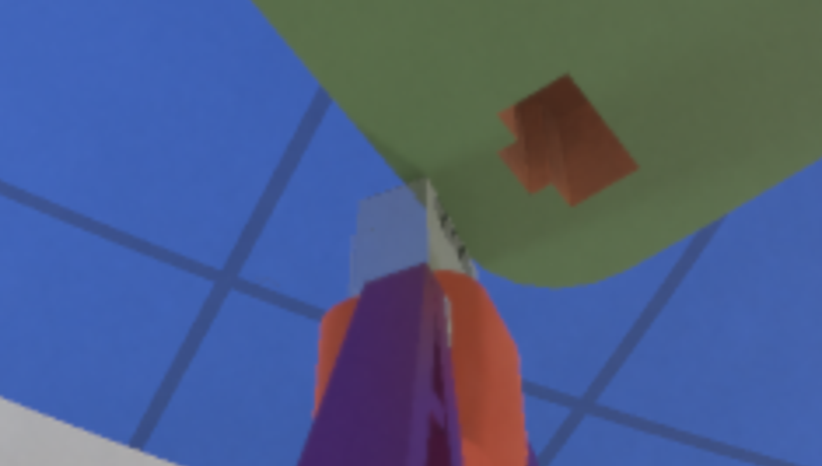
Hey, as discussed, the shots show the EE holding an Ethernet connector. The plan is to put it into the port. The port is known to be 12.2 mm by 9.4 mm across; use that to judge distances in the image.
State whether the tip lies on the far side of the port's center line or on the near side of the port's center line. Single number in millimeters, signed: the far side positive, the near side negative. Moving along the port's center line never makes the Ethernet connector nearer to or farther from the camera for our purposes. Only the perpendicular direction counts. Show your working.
Tip at [418, 235], port at [569, 141]
Gap along the axis ≈ 0.2 mm
Pushed straight in, it lands at [418, 234]
Its miss has a component of 78.1 px to the far side
Scale that way ≈ 9.17 px/mm
Offset = 78.1 / 9.17 = 8.5 mm
So: 8.5
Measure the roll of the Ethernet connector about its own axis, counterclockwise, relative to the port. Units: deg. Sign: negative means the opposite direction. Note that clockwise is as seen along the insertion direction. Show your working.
Across its tip, its midline runs from [374, 250] to [463, 219]
Matched to the port, that would run from [378, 257] to [459, 212]
So it's rolled about 11° clockwise
So: -11
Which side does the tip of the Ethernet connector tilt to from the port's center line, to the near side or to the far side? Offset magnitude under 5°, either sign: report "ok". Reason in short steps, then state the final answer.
Tip at [418, 235]
10 mm back along its center line: [419, 303]
If it were straight, that would be at [419, 303]
The difference has a component of 0.0 px to the far side
At about 9.06 px/mm, that's 0.0 / 9.06 = 0.0 mm
Its back end leans asin(0.0 / 10) = 0° that way
So: ok
